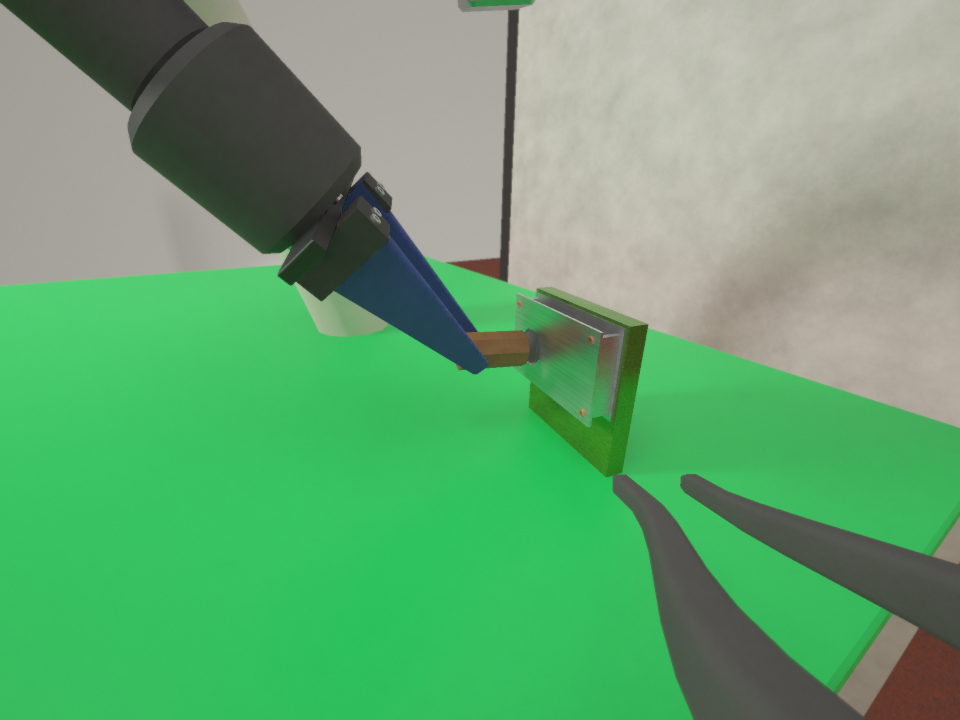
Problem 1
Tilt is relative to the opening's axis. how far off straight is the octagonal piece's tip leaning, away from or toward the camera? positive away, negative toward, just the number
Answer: -4°
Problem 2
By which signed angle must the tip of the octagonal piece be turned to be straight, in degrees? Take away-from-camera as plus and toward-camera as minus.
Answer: +4°
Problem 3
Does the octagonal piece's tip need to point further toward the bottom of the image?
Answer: No
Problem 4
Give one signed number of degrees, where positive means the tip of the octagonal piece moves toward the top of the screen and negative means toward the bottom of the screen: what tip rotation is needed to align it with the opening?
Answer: 5
